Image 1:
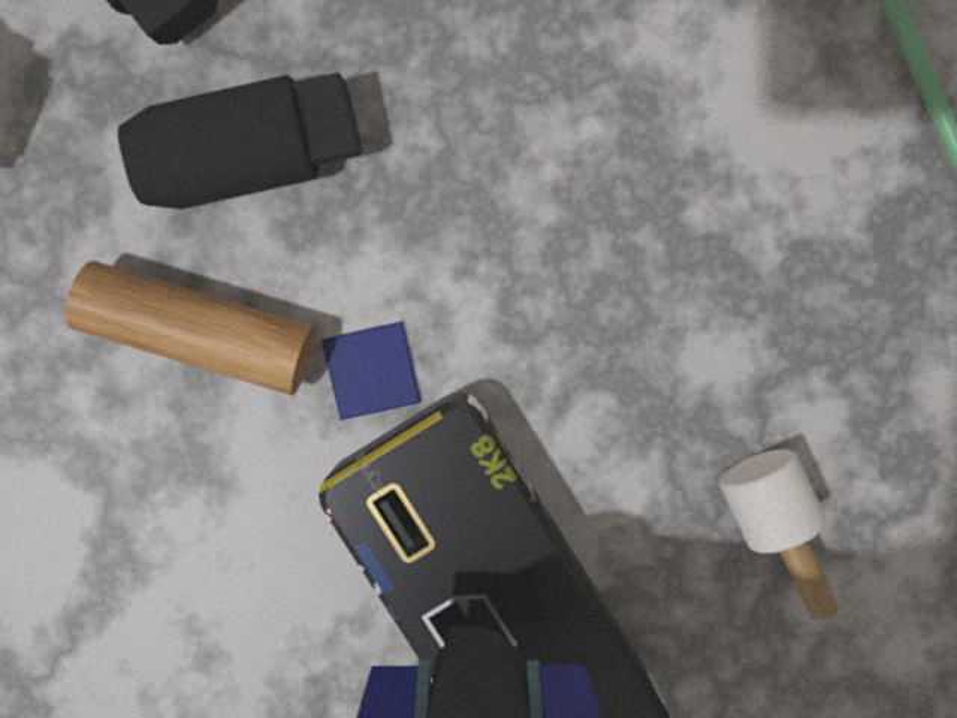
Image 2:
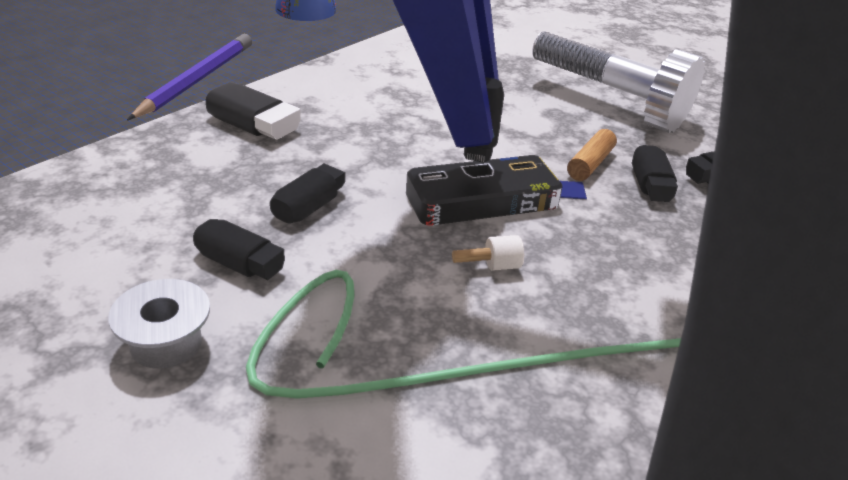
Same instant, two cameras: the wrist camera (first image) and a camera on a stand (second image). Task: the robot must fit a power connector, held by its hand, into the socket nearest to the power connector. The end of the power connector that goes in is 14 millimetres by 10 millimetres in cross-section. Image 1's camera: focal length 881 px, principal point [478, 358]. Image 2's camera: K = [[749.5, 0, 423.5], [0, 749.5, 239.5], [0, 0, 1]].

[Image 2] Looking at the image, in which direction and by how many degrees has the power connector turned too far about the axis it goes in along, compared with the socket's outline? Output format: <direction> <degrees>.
clockwise 32

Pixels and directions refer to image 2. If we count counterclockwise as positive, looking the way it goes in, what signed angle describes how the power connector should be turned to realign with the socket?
32°

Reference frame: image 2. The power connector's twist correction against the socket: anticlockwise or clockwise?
The twist correction is anticlockwise.

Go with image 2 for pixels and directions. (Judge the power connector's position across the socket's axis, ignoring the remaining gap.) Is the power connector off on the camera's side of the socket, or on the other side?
the camera's side

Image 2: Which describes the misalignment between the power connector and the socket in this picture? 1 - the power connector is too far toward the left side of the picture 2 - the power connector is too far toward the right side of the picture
1
